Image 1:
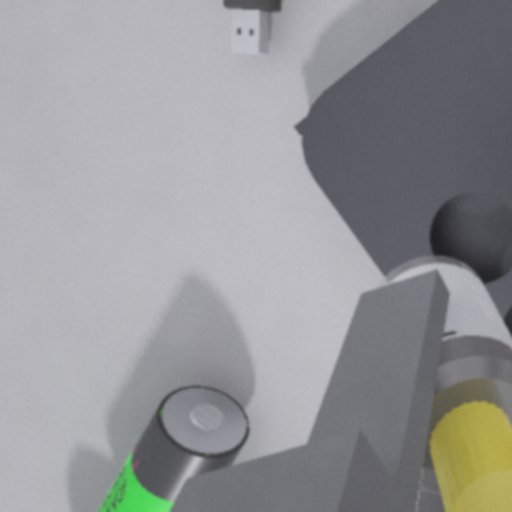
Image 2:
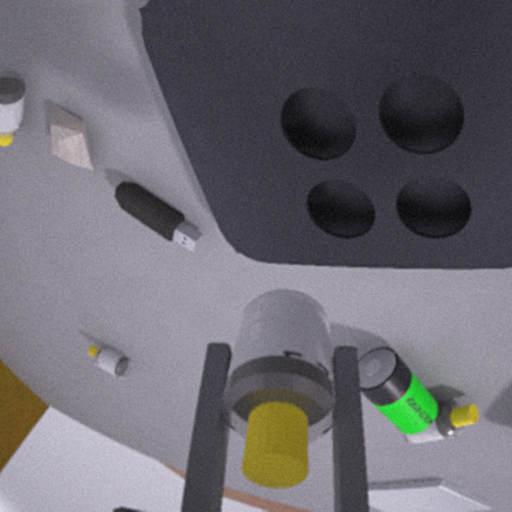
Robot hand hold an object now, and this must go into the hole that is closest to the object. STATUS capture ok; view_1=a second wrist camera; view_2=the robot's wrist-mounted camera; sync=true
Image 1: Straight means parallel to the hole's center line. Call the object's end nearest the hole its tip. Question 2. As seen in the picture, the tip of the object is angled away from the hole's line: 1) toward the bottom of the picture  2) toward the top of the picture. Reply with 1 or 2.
2
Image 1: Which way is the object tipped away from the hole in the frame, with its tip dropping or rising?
rising
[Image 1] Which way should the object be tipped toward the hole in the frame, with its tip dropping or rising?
dropping
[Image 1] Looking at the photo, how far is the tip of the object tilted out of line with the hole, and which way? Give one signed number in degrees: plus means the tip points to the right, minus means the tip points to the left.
-25°
